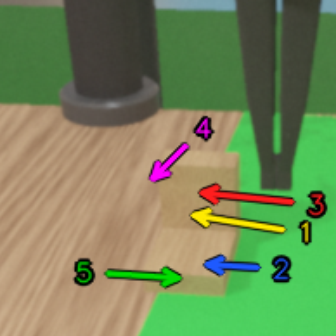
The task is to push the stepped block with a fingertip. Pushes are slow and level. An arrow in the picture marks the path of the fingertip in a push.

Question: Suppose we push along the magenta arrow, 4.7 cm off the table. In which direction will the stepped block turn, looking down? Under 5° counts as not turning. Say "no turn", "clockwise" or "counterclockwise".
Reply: counterclockwise
